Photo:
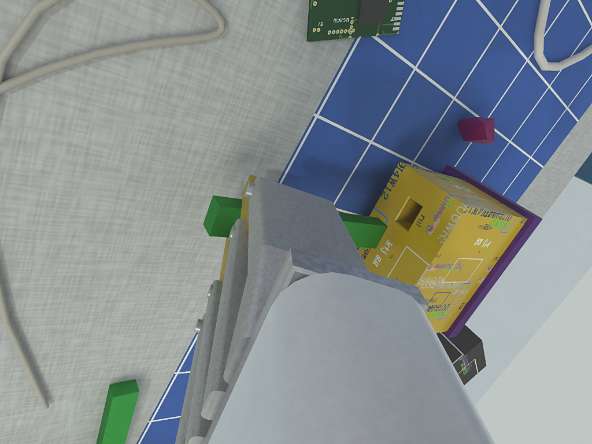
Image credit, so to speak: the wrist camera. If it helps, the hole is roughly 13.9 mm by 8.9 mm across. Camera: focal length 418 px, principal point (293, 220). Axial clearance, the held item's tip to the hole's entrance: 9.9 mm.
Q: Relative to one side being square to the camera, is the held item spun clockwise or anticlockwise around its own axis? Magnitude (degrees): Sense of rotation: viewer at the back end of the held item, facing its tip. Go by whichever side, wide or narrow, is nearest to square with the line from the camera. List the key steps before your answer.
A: Across its tip, its midline runs from (371, 243) to (383, 221)
Square to the camera, that would run from (375, 246) to (378, 219)
So it's rolled about 29° clockwise
=> 29° clockwise

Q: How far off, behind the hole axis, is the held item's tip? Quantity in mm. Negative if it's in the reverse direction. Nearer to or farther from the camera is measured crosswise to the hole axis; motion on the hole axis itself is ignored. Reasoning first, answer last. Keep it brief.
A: Tip at (377, 232), hole at (408, 213)
Gap along the axis ≈ 9.9 mm
Pushed straight in, it lands at (389, 234)
Its miss has a component of 16.1 px away from the viewer
Scale that way ≈ 1.65 px/mm
Offset = 16.1 / 1.65 = 9.8 mm
=> 9.8

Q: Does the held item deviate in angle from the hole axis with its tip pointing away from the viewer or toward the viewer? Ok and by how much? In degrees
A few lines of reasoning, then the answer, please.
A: If it were straight, the held item would be seen about 39° from end-on
It's seen about 44° from end-on
Its back end leans 44 - 39 = 5° away from the viewer, so its tip points toward the viewer
=> 5° toward

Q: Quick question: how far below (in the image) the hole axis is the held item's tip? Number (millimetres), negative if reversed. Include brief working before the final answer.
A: Tip at (377, 232), hole at (408, 213)
Gap along the axis ≈ 9.9 mm
Pushed straight in, it lands at (389, 234)
Its miss has a component of 22.6 px toward the bottom of the picture
Scale that way ≈ 1.99 px/mm
Offset = 22.6 / 1.99 = 11.4 mm
=> 11.4
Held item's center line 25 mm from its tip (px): (339, 229)
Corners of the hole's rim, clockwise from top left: (409, 197), (422, 206), (407, 230), (395, 220)
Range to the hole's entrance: 21.4 cm
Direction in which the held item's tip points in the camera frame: [0.82, 0.09, 0.57]
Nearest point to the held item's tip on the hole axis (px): (396, 211)
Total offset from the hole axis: 15.0 mm
